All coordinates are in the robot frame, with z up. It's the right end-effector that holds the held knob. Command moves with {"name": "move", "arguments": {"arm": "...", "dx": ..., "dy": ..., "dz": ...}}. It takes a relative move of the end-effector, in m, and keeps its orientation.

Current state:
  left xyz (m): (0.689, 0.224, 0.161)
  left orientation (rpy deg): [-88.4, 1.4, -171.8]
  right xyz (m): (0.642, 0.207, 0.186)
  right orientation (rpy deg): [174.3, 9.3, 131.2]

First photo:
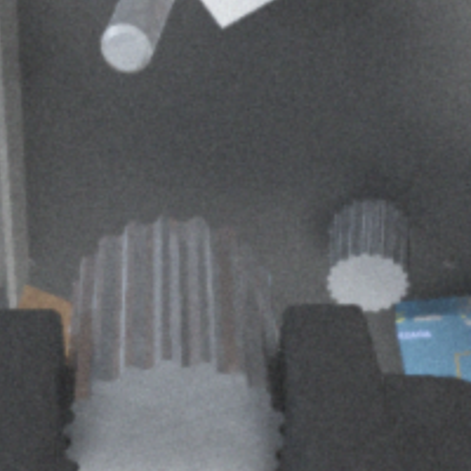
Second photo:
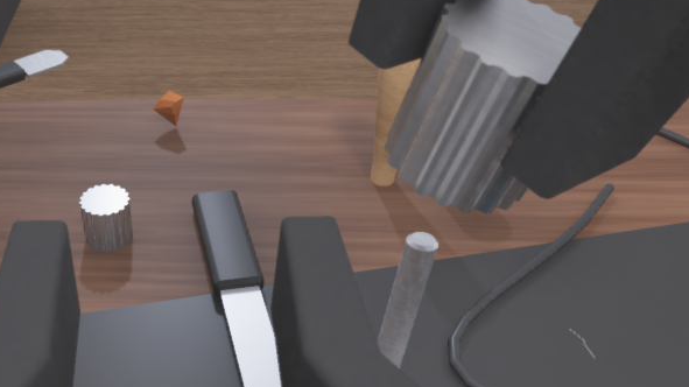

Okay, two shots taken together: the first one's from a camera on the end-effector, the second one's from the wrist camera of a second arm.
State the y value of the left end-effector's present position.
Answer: 0.224
